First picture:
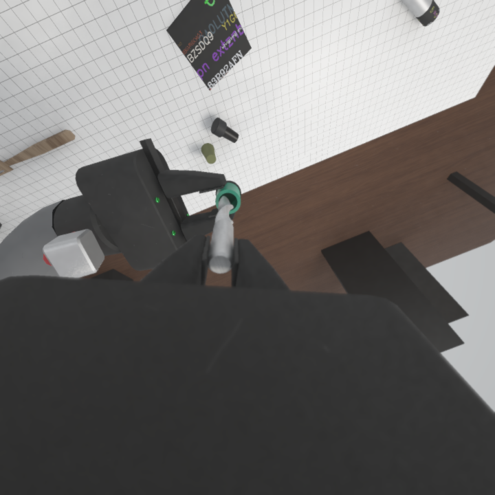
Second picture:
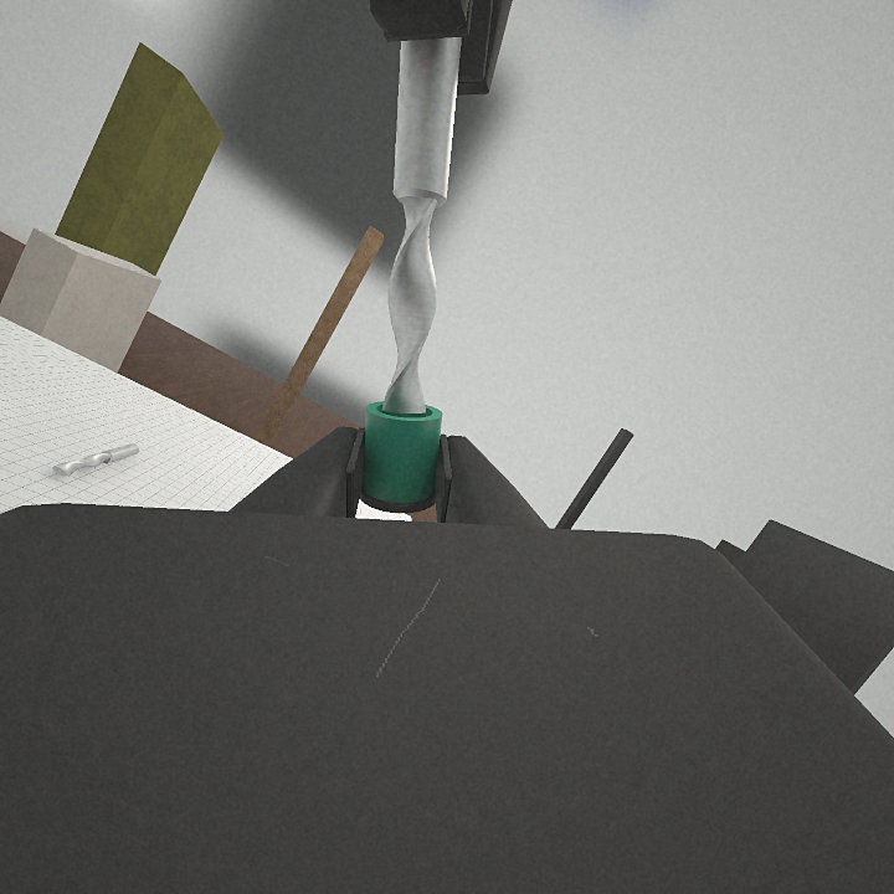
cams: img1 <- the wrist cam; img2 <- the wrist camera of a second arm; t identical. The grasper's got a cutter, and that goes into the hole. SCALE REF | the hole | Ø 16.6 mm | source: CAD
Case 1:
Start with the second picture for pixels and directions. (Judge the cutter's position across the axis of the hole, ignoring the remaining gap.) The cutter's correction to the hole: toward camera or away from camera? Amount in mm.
Away from camera, 2 mm.
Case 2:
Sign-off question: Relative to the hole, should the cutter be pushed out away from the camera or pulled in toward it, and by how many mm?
Out away from the camera, 2 mm
